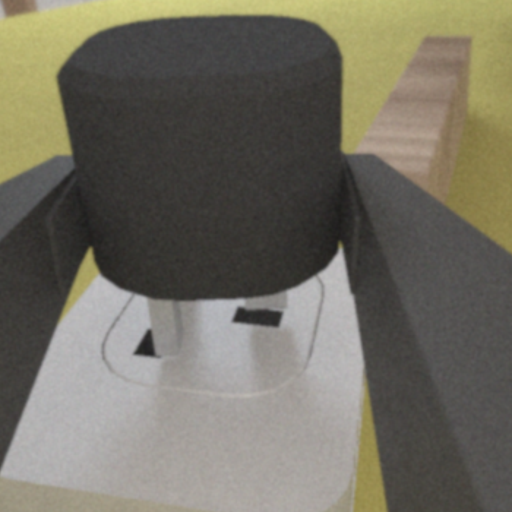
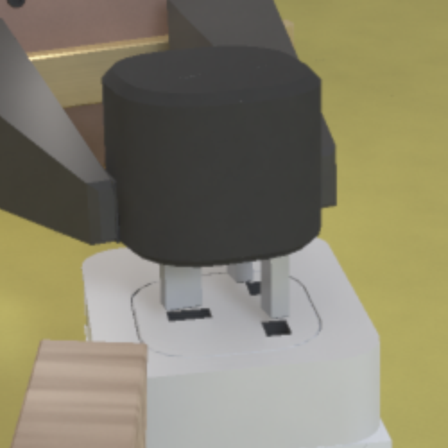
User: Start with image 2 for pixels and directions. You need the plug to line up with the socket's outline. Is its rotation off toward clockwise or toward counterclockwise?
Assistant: It's off toward counterclockwise.
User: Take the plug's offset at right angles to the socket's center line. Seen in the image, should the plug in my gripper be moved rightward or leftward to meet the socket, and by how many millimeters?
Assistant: Rightward, 2 mm
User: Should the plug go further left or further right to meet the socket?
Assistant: right
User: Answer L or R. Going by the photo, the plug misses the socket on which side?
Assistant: L
